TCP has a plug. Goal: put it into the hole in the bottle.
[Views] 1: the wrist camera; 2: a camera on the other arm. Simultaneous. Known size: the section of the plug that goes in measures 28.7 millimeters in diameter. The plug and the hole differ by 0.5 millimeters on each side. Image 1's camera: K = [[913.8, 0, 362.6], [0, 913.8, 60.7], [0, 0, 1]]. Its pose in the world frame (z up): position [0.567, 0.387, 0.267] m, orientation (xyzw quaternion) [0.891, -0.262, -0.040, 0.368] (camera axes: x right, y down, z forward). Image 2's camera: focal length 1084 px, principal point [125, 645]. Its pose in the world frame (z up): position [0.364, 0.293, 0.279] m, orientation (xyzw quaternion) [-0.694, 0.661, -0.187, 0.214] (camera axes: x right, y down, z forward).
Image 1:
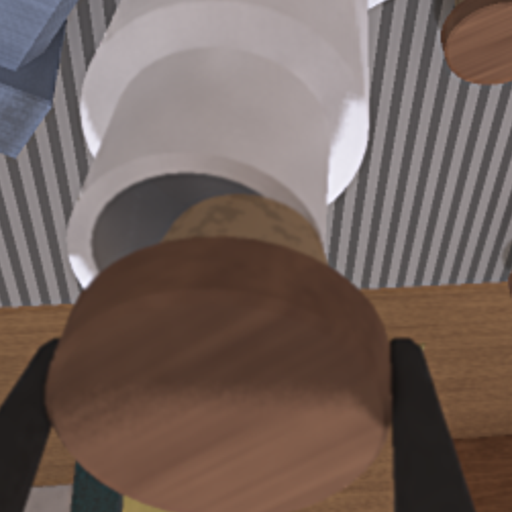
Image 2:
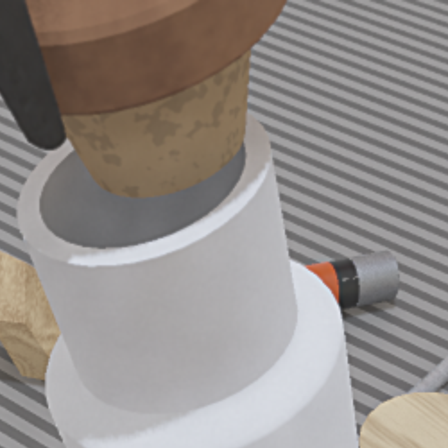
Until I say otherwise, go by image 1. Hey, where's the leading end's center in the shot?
[245, 255]
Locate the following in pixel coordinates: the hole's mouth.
[196, 255]
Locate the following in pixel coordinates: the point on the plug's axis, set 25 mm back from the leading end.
[221, 403]
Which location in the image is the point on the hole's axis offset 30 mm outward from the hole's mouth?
[155, 439]
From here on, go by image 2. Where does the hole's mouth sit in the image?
[140, 177]
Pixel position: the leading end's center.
[166, 146]
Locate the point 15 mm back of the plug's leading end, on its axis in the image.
[139, 41]
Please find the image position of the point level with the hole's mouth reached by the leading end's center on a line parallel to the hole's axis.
[166, 147]
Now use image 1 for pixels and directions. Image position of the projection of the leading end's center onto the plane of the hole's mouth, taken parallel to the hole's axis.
[245, 255]
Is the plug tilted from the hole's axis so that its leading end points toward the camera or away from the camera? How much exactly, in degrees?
0.0°
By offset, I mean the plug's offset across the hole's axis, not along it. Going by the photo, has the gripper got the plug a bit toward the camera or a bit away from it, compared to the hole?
A bit toward the camera, 1.5 mm.
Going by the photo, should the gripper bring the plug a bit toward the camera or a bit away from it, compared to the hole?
A bit away from the camera, 1.5 mm.
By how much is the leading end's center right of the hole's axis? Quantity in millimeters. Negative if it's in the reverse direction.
6.7
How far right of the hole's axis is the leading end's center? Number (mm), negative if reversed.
6.7
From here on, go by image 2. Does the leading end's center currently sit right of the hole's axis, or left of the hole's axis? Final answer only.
Right
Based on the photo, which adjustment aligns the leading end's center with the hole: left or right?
Left
